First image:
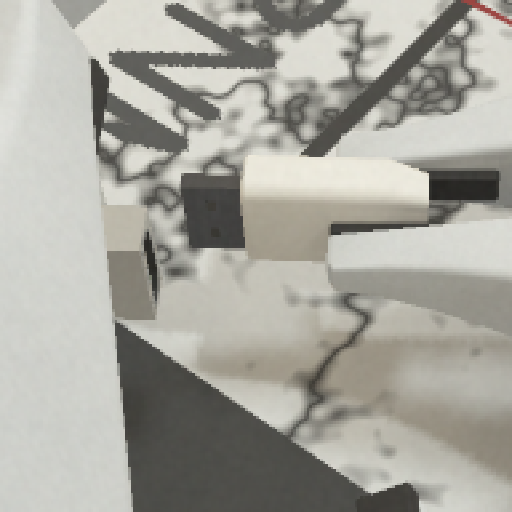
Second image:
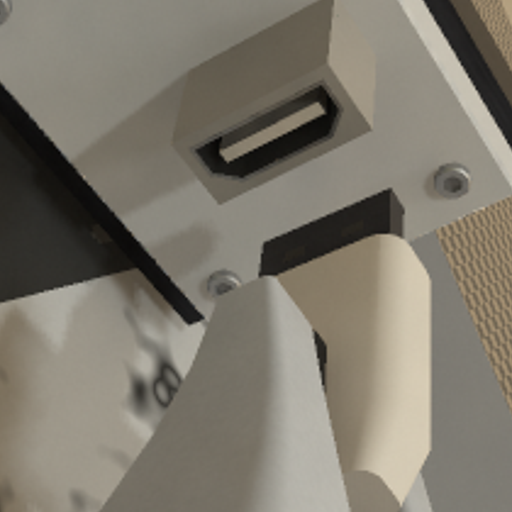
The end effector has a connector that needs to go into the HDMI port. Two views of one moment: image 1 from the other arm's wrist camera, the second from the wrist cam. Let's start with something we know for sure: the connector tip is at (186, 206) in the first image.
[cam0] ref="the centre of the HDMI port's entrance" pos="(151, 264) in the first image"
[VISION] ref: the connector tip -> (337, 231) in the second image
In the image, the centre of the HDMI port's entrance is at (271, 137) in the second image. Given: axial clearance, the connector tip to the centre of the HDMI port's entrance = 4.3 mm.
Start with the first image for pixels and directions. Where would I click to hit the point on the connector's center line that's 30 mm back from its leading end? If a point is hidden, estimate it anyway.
(386, 212)
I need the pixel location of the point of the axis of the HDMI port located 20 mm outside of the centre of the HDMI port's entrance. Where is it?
(285, 269)
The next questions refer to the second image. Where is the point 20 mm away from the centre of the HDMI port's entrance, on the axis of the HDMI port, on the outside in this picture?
(251, 269)
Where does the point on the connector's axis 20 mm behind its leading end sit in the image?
(326, 371)
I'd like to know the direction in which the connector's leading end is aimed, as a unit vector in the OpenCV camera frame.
[0.03, -0.71, 0.71]
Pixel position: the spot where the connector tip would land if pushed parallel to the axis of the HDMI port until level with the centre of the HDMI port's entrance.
(339, 204)
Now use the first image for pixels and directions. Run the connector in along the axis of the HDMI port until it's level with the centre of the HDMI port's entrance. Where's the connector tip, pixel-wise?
(158, 205)
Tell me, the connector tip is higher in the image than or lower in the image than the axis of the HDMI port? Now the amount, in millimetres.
Higher, 8.8 mm
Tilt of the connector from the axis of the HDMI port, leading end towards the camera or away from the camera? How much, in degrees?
0°
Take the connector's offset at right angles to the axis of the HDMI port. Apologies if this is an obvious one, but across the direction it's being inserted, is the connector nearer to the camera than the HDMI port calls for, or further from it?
further
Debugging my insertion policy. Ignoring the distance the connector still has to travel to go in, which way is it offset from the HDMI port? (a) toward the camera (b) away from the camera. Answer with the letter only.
b
